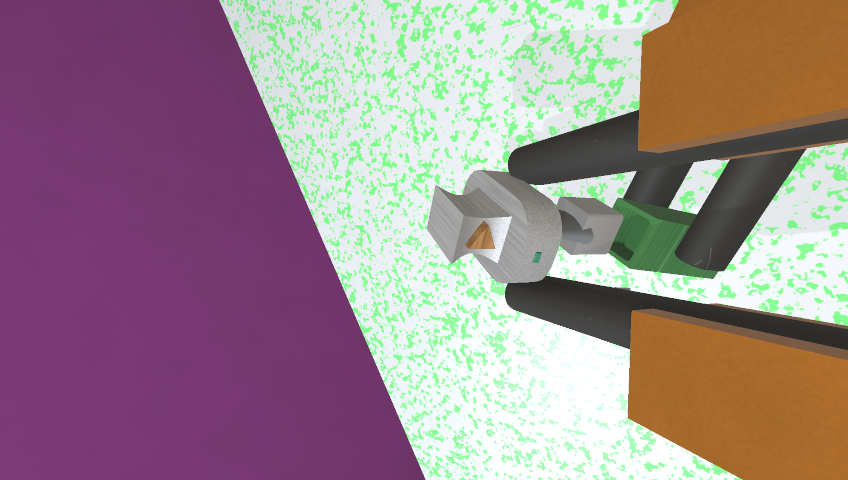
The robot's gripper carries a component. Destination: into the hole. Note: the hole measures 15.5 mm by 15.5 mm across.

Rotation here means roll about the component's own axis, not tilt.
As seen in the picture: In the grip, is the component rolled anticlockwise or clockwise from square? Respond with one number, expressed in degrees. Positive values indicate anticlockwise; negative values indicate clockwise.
-26.9
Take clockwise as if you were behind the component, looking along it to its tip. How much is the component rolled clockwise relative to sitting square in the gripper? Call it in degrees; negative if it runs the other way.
26.9
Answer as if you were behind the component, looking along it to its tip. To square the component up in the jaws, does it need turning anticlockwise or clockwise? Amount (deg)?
Anticlockwise, 26.9 degrees
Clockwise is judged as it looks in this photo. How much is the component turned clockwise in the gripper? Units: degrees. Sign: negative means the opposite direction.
26.9
